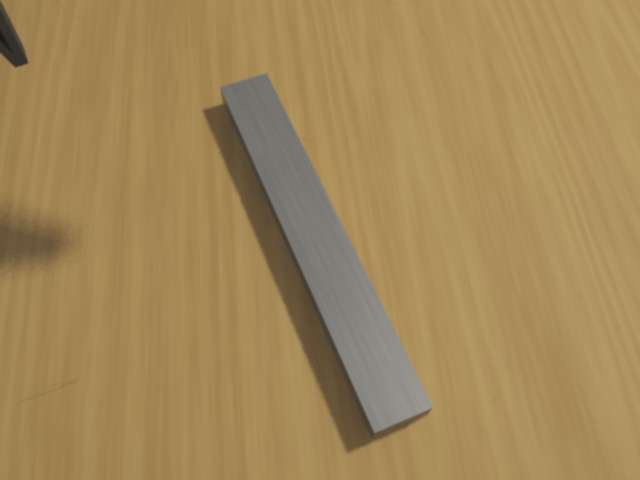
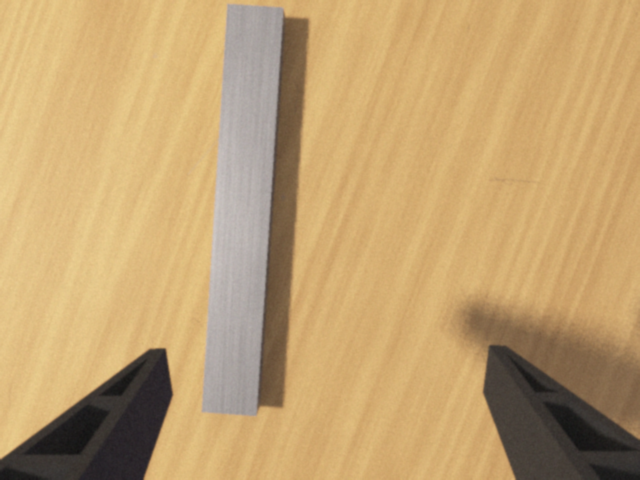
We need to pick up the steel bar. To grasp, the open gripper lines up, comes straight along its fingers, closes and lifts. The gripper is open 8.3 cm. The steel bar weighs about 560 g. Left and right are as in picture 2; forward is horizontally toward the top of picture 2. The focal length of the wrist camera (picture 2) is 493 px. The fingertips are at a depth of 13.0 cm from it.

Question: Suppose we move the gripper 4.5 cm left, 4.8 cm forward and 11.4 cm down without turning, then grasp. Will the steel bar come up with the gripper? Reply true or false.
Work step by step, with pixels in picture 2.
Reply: Open fingertips: (150, 206) and (318, 204)
Their height above the table: 0.8 cm
Way in: clear.
The fingers overlap it by 0.9 cm from their tips.
Width at the pads: 2.7 cm
Once gripped, the pads press on it head-on.
Weight: about 560 g
Center of mass: (244, 212)
The pads can hold that.
Answer: true
